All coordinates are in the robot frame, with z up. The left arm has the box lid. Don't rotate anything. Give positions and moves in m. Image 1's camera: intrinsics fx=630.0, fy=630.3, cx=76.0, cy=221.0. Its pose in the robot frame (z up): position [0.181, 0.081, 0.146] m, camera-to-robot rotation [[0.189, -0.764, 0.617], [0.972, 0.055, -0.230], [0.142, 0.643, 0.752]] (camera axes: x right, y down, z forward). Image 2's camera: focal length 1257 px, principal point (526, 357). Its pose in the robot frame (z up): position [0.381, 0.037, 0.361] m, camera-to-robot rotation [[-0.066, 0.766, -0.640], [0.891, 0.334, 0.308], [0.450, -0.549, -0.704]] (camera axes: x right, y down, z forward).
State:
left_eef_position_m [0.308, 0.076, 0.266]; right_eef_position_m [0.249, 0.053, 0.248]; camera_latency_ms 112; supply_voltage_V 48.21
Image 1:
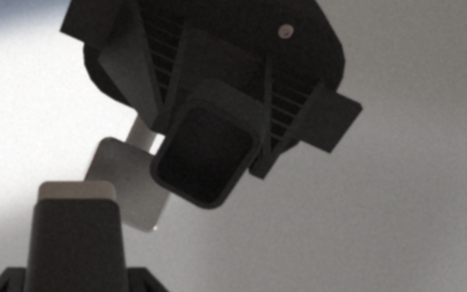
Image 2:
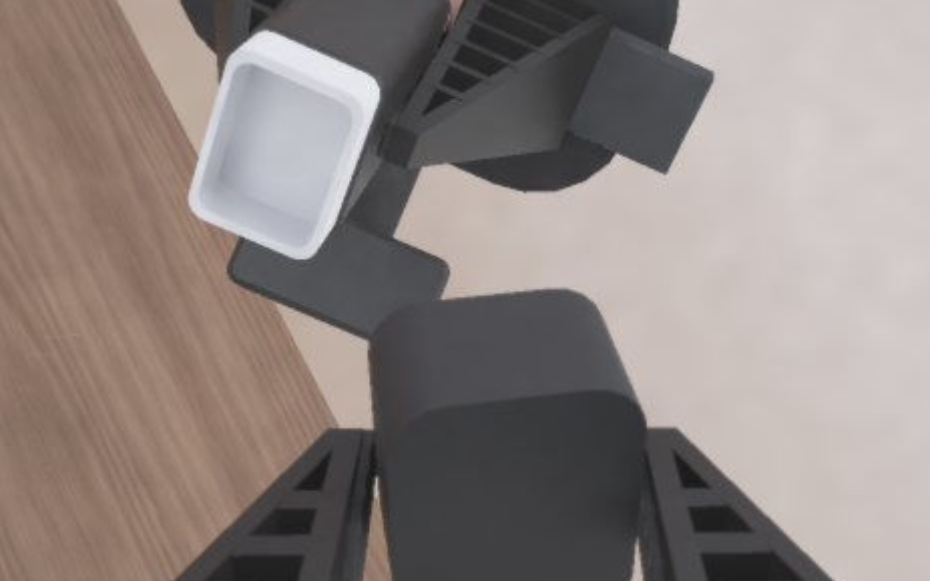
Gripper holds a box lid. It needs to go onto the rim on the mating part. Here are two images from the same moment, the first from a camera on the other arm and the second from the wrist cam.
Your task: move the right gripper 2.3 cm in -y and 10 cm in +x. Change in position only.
[0.100, -0.023, 0.000]
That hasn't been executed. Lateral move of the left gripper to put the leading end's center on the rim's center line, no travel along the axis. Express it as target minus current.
[-0.007, -0.033, -0.003]
